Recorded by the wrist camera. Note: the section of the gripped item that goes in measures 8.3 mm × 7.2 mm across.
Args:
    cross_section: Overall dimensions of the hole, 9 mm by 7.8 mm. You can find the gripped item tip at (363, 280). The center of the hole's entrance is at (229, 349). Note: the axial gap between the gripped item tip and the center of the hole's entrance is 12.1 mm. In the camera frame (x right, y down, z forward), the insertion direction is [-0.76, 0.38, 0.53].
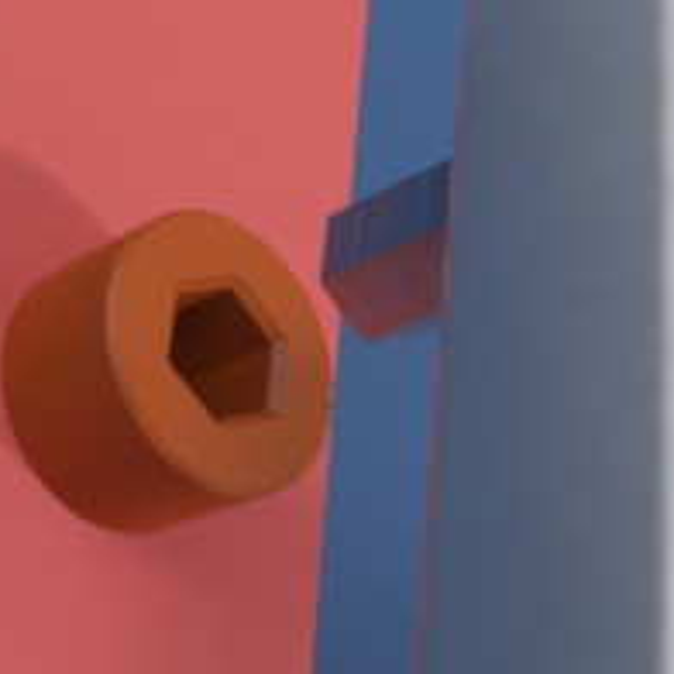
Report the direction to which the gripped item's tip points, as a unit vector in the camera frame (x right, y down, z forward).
[-0.76, 0.38, 0.53]

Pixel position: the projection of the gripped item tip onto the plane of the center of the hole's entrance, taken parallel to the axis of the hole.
(218, 343)

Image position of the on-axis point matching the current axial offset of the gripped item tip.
(375, 287)

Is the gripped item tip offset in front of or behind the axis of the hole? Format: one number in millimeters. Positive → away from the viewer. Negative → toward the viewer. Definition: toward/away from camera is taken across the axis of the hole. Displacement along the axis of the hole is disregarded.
-0.6

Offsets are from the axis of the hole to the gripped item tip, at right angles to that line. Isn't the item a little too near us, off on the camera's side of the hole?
Yes

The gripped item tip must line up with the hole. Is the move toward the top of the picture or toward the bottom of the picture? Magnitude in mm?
down, 0.6 mm

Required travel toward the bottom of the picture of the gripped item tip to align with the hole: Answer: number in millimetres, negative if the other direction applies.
0.6

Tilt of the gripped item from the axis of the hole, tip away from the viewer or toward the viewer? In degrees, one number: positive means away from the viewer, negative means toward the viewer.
0

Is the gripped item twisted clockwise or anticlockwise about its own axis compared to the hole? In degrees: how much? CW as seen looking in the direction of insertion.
clockwise, 2°
